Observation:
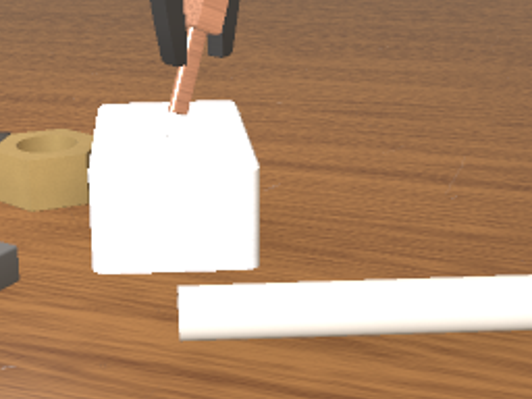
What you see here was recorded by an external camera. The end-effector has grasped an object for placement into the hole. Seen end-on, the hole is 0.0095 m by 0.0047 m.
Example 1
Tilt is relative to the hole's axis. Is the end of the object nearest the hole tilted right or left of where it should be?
left
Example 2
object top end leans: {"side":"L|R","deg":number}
{"side":"R","deg":15}
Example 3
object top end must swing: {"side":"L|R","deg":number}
{"side":"L","deg":15}
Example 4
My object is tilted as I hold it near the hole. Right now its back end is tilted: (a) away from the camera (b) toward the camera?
a
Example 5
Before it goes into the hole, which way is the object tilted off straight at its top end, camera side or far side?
Far side
